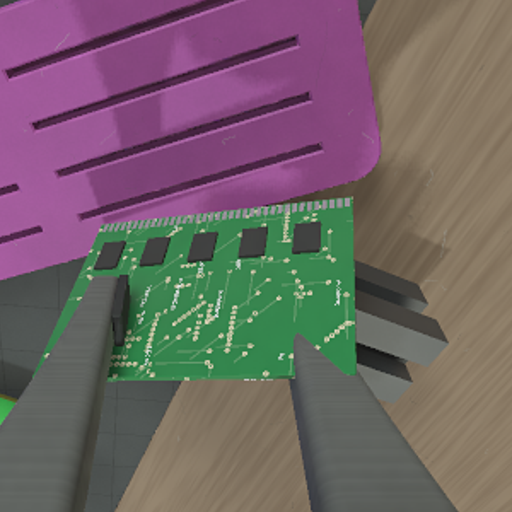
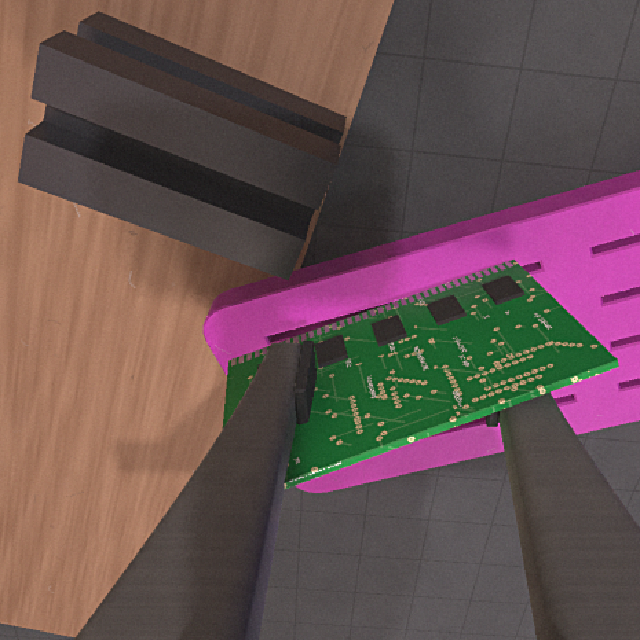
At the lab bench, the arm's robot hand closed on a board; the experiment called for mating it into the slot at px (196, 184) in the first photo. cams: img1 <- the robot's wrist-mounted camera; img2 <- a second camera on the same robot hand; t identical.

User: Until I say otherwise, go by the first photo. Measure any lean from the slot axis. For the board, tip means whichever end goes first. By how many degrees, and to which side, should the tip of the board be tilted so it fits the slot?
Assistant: 11° to the left

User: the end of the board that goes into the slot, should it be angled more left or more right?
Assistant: left

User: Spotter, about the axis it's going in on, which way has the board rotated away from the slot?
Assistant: Clockwise

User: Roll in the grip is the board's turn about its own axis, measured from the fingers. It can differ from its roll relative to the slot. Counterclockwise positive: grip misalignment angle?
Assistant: +17°

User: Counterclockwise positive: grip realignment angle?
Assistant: -17°

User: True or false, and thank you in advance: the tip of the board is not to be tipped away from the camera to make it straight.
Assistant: False

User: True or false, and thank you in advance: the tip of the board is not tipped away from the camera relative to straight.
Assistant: True

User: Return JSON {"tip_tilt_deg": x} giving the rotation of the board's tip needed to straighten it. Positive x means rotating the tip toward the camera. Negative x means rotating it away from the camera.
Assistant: {"tip_tilt_deg": -10}

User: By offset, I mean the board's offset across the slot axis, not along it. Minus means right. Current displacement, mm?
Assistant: -6.4 mm

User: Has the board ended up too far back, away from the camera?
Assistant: Yes

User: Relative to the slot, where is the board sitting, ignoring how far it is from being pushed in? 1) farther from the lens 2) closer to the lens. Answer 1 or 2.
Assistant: 1

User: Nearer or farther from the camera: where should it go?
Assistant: nearer
